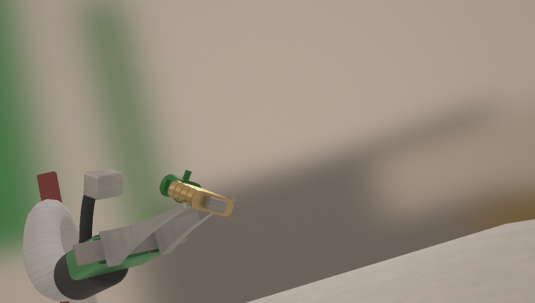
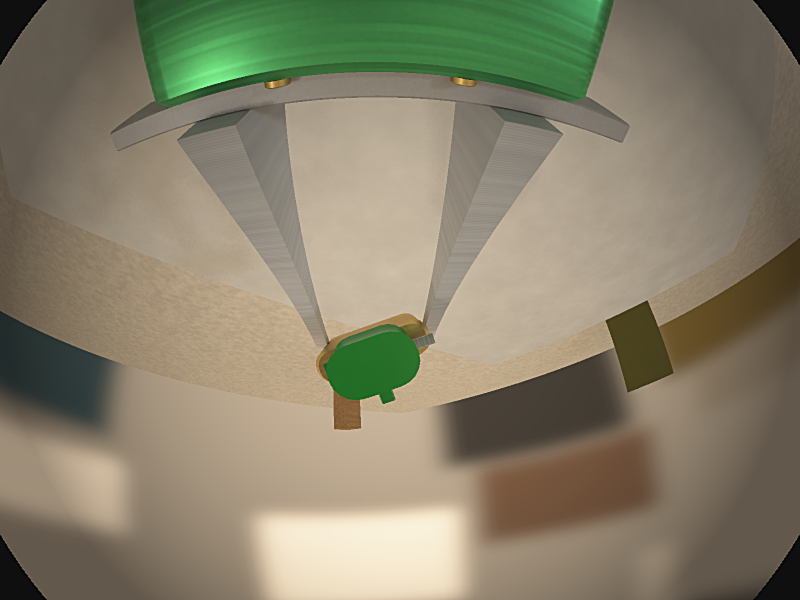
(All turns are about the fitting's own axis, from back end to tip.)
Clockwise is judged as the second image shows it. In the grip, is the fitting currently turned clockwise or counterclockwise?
Counterclockwise
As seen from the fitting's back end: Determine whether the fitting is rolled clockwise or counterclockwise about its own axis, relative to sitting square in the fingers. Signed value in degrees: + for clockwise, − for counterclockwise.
-17
